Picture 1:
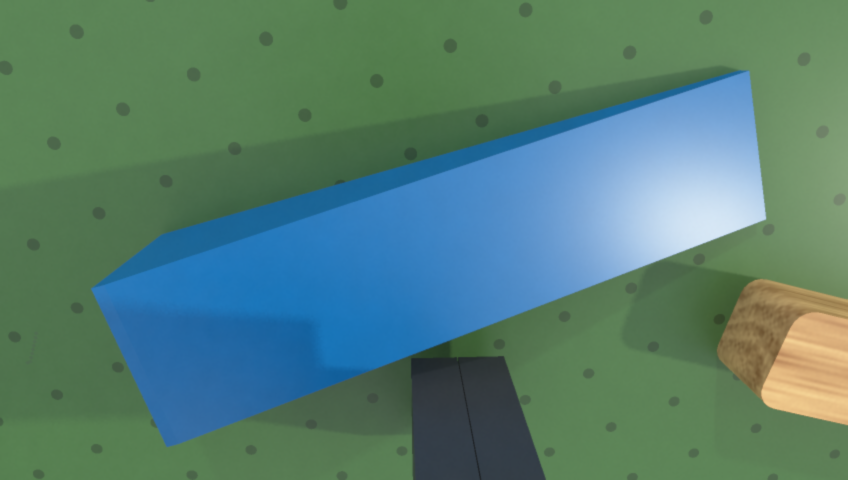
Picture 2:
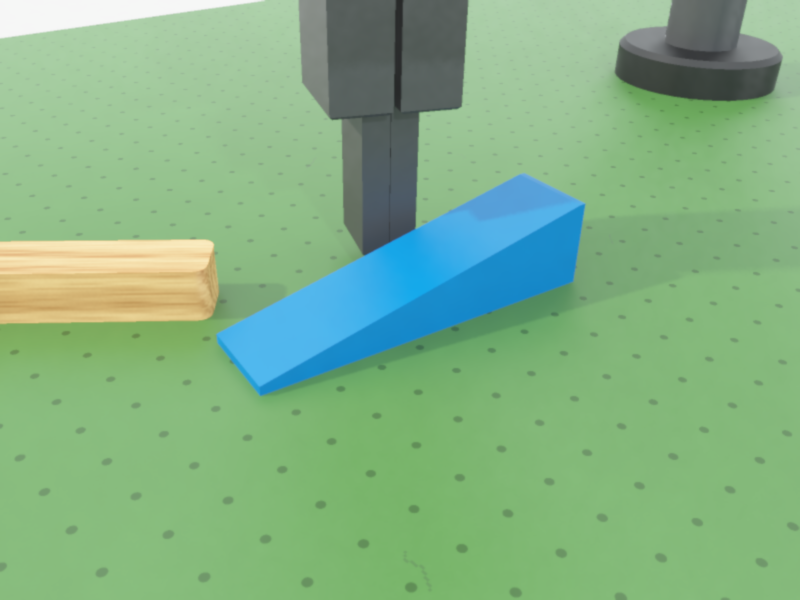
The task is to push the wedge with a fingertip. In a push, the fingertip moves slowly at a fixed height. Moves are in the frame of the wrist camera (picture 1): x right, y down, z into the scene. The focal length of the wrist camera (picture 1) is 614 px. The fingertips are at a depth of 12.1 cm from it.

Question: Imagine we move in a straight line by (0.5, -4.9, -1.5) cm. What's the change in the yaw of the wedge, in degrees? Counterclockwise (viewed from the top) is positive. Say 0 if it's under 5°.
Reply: 44

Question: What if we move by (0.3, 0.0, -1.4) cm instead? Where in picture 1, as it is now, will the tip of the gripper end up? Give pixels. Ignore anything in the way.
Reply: (477, 431)

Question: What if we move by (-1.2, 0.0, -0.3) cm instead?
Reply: (397, 413)
